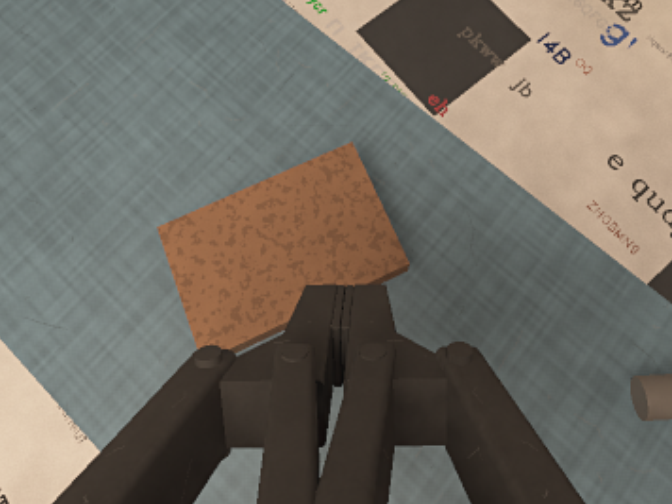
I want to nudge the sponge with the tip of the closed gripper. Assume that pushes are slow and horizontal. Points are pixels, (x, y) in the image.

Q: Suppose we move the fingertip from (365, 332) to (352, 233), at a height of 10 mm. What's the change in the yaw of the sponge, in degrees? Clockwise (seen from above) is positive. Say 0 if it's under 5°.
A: -29
